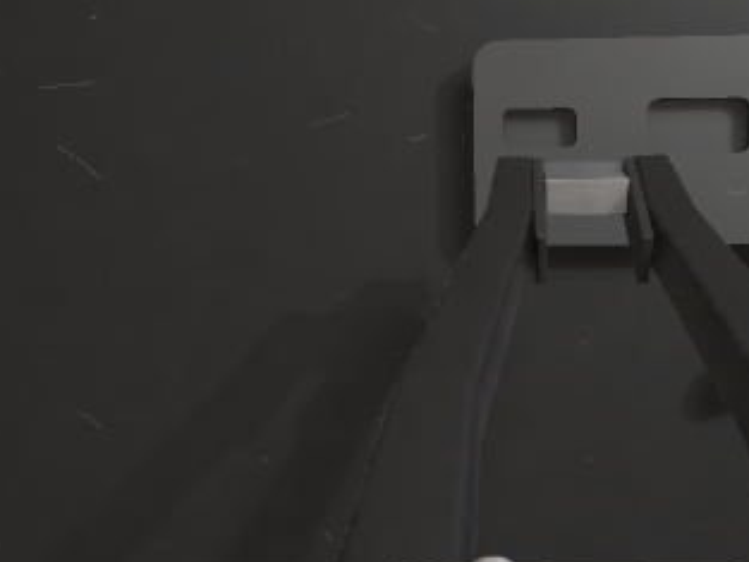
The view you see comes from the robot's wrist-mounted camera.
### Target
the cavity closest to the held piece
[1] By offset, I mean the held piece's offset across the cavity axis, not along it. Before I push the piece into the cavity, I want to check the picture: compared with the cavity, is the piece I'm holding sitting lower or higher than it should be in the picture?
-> lower
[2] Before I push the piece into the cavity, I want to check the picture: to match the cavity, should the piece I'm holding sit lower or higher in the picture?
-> higher
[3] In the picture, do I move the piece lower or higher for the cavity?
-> Move it higher in the picture.
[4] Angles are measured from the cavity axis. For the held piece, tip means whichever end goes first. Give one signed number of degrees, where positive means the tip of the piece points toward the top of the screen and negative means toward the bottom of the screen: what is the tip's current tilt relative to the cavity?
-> 9
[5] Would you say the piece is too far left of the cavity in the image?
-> No
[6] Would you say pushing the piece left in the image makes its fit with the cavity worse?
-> No
